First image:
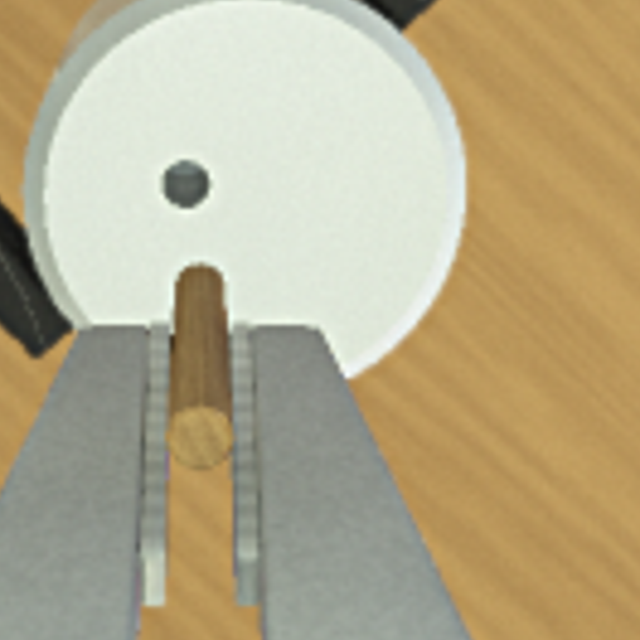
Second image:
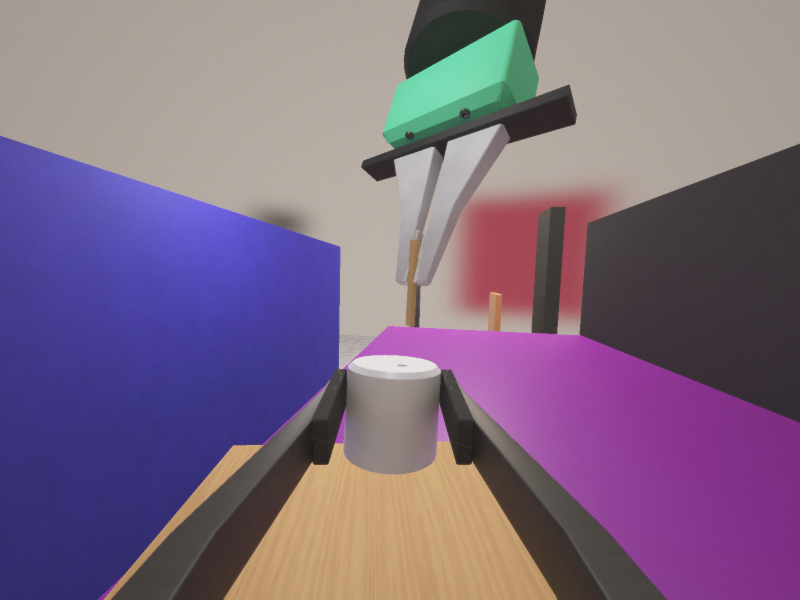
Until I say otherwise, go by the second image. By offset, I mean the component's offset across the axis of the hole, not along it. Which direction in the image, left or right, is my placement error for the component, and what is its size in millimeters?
Right, 2.7 mm

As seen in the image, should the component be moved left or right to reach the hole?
Left

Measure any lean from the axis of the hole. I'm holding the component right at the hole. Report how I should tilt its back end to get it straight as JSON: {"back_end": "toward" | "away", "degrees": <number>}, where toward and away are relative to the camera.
{"back_end": "away", "degrees": 2.0}

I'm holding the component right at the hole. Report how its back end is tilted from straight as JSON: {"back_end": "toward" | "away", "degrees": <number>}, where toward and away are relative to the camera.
{"back_end": "toward", "degrees": 2.0}

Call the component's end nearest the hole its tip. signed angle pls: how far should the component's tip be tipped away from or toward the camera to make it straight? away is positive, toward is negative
-2.0°

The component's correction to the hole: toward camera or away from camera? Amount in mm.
Toward camera, 4.8 mm.
